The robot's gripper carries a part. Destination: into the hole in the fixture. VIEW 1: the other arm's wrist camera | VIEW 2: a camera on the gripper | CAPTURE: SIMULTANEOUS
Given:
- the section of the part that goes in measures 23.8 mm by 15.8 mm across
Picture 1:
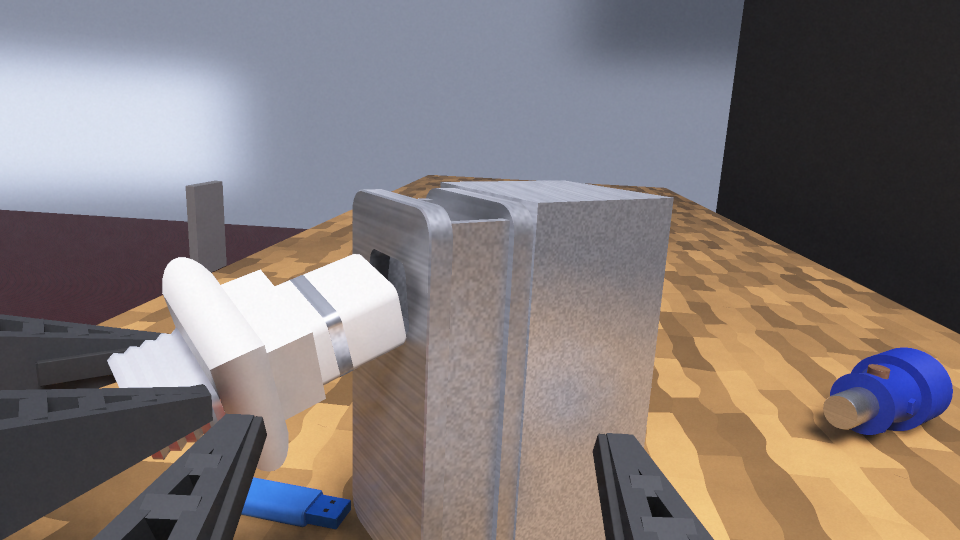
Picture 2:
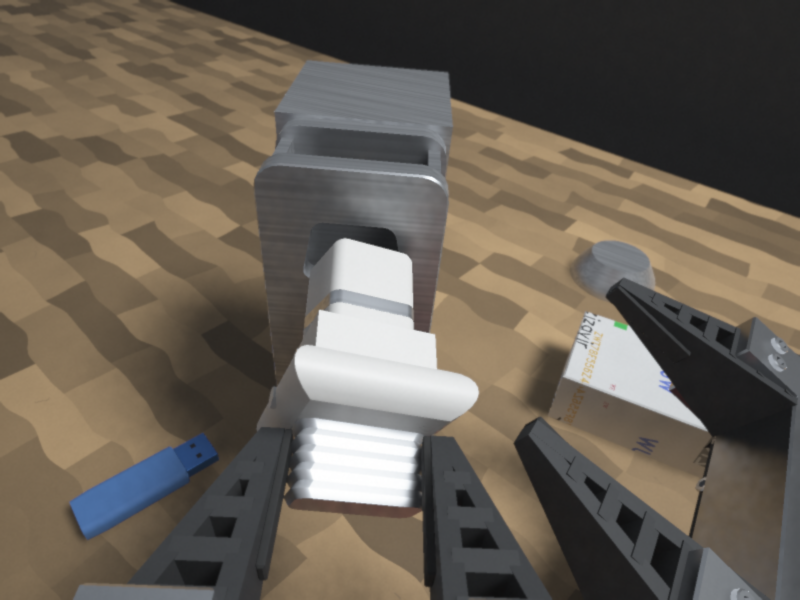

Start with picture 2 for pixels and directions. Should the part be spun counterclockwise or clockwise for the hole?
Counterclockwise
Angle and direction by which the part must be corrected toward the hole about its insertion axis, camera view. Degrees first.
19° counterclockwise
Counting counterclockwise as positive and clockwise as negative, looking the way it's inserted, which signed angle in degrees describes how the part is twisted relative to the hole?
-19°
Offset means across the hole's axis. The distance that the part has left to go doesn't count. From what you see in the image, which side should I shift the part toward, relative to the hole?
The left
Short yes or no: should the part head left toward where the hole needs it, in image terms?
Yes
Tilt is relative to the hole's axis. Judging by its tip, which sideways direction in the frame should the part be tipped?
Right
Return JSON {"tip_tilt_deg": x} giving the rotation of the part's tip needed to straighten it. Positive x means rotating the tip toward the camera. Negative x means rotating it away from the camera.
{"tip_tilt_deg": -16}
